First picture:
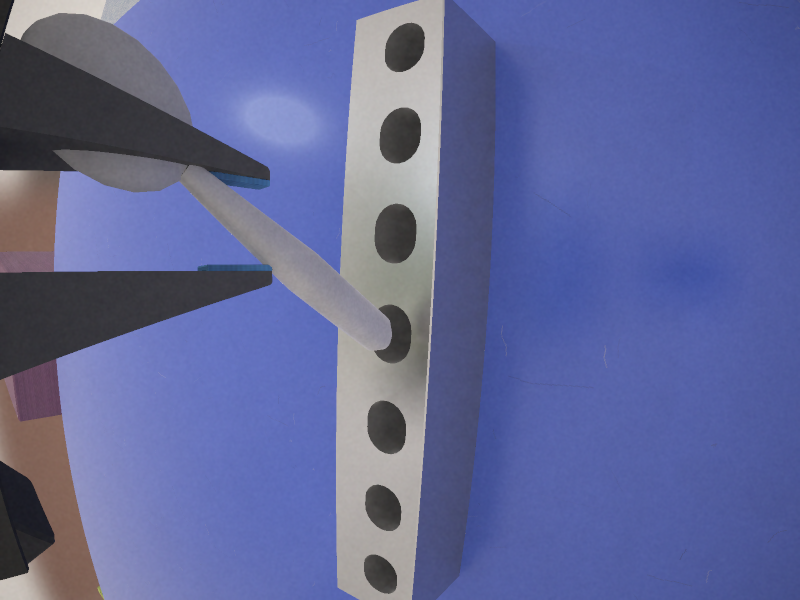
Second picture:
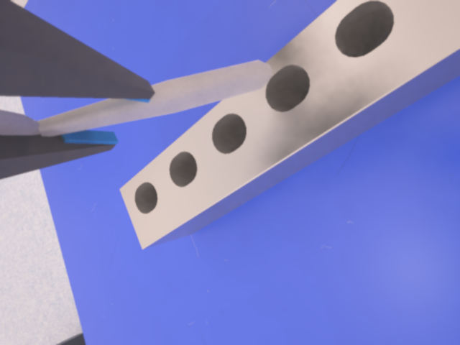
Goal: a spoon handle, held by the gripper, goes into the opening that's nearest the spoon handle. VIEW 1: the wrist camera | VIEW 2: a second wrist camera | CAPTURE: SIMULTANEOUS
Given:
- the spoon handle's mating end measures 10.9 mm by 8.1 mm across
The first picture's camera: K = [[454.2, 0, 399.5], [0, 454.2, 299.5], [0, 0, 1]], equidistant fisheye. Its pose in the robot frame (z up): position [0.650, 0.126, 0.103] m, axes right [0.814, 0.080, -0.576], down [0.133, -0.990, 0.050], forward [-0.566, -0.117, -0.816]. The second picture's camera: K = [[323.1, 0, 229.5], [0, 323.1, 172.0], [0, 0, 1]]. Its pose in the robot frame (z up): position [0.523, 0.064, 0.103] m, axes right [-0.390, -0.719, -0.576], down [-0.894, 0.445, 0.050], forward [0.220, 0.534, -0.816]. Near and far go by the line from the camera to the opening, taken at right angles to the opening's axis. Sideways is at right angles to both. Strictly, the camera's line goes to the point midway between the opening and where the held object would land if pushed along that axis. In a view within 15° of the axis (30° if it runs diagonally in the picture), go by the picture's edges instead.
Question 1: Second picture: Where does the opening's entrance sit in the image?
[286, 88]
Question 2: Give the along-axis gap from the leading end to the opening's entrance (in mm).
10
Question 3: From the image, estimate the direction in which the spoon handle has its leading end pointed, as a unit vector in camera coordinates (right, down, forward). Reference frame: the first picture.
[0.49, 0.49, 0.72]
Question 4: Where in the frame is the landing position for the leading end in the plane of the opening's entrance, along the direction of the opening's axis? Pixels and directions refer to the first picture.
[403, 335]
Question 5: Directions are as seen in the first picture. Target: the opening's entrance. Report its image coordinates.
[390, 334]
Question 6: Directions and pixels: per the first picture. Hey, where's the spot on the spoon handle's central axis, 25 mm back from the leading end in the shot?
[332, 296]
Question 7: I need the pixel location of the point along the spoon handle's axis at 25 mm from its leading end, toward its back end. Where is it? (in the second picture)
[205, 88]
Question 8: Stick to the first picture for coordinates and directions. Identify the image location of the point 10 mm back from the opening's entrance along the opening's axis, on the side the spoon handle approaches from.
[369, 337]
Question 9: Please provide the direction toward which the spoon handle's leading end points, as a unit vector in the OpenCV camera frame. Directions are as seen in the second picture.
[0.85, -0.33, 0.42]
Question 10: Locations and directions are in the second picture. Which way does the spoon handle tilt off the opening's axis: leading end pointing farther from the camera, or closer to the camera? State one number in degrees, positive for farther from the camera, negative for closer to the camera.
-17
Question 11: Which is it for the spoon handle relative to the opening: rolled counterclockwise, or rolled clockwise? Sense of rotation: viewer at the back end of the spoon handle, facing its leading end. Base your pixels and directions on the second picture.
Counterclockwise
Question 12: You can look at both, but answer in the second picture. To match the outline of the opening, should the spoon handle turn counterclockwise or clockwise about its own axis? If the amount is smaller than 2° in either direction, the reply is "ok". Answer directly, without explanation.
Clockwise
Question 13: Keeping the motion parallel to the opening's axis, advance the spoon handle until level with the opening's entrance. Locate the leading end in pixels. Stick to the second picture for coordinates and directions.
[279, 78]
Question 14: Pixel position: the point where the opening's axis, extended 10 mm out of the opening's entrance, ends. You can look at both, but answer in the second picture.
[274, 84]
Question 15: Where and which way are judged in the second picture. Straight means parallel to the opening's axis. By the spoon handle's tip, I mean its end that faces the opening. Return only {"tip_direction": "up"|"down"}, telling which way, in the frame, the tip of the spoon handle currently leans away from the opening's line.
{"tip_direction": "up"}
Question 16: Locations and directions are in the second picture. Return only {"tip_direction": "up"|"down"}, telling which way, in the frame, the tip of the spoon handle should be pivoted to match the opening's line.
{"tip_direction": "down"}
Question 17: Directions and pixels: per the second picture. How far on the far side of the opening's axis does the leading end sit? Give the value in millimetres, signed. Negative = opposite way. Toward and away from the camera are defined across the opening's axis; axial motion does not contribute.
4
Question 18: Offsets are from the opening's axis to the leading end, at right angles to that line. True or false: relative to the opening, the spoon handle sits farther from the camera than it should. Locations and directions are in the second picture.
True
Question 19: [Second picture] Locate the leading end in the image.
[267, 73]
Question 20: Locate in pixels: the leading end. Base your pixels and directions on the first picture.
[384, 339]
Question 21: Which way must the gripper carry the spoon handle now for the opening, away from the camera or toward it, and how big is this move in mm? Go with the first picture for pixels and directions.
Away from the camera, 5 mm.
